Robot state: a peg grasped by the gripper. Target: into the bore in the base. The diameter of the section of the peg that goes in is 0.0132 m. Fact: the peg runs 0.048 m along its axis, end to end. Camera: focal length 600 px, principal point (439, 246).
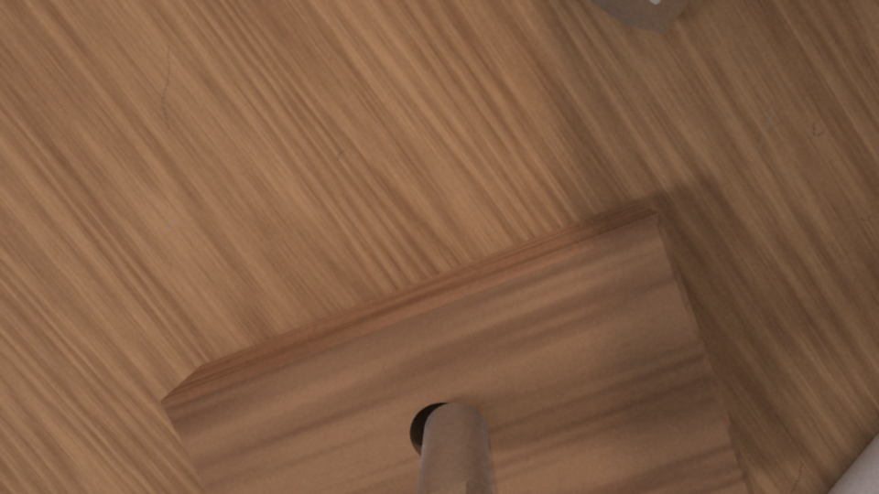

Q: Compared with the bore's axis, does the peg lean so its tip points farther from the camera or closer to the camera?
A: Closer
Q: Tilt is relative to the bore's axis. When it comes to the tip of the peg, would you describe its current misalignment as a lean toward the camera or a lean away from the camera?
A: Toward
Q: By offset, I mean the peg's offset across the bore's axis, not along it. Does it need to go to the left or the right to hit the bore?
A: left
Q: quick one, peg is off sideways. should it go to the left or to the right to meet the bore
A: to the left
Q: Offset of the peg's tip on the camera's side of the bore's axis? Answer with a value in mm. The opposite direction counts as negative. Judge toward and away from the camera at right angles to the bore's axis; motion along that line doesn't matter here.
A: +1.5
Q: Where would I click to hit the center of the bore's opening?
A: (443, 433)
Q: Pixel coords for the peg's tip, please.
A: (455, 428)
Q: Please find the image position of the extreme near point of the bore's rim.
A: (444, 402)
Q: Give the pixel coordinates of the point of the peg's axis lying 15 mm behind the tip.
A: (455, 470)
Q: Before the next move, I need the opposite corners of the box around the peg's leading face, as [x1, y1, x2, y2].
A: [430, 405, 481, 451]
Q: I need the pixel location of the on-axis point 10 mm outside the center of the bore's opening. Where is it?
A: (441, 458)
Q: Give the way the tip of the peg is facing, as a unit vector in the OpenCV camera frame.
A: [0.04, -0.22, 0.97]
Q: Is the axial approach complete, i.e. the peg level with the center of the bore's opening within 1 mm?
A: Yes
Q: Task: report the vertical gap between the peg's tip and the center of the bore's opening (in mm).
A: 0.4
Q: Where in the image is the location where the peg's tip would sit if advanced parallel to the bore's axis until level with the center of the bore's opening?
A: (455, 427)
